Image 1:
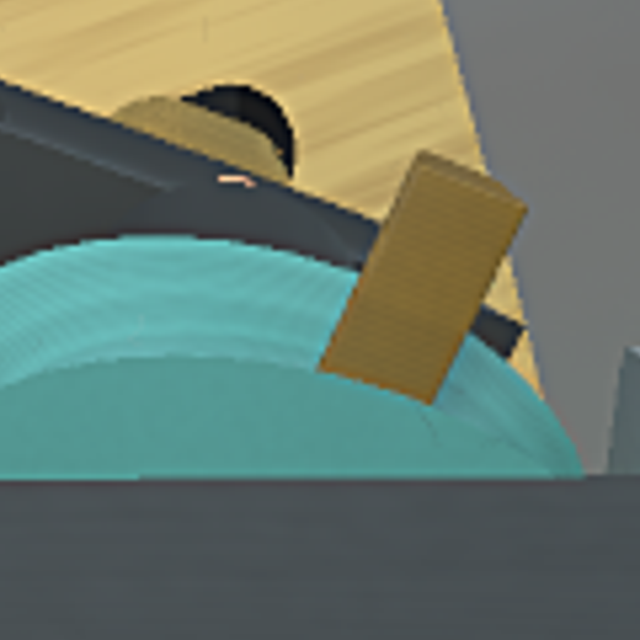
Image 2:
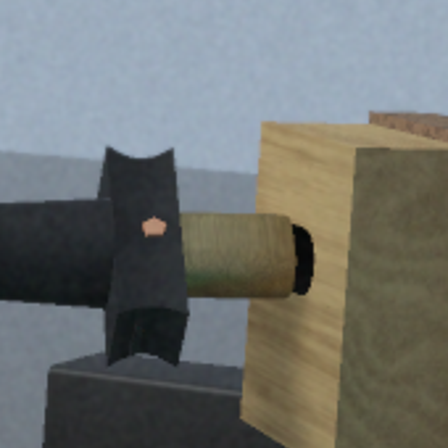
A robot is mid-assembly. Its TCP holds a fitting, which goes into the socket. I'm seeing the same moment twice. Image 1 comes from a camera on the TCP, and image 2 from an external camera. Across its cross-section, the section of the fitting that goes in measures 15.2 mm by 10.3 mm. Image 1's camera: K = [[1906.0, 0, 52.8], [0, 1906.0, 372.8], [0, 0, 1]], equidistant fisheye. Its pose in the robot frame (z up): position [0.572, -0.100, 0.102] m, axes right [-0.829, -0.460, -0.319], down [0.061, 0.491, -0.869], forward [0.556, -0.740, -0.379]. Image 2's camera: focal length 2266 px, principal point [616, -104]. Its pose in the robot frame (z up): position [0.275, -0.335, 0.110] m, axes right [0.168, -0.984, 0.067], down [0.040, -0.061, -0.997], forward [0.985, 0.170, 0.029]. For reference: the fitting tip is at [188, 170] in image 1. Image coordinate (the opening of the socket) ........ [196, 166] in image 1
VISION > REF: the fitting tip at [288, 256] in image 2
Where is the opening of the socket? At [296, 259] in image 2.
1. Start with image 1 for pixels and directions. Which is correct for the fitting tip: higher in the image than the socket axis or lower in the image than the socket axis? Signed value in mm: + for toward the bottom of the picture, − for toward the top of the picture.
0.0
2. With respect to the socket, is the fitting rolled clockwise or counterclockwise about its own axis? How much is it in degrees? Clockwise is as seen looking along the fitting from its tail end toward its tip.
39° clockwise
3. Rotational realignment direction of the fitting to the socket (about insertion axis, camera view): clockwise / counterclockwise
counterclockwise
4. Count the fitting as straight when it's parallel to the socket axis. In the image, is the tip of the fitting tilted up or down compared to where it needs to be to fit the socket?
up
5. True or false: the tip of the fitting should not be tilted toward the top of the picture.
True
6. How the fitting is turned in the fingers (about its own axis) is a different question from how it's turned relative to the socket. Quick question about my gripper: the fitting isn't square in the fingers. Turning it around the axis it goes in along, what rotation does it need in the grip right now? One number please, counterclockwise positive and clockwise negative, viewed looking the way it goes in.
21°
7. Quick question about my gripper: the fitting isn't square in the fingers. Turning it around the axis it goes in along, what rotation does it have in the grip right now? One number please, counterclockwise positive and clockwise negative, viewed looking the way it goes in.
-21°
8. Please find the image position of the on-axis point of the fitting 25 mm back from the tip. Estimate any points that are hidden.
[213, 287]
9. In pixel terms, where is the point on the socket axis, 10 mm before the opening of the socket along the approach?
[226, 200]
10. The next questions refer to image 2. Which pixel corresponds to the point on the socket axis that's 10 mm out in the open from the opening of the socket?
[239, 259]
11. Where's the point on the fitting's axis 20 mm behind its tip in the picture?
[168, 254]
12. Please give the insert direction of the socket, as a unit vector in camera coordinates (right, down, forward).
[0.88, 0.07, 0.48]
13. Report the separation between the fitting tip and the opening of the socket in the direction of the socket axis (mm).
1.2
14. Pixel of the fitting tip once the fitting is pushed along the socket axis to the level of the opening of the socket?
[295, 256]
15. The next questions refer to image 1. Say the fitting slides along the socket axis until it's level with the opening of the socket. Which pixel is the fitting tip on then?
[184, 166]
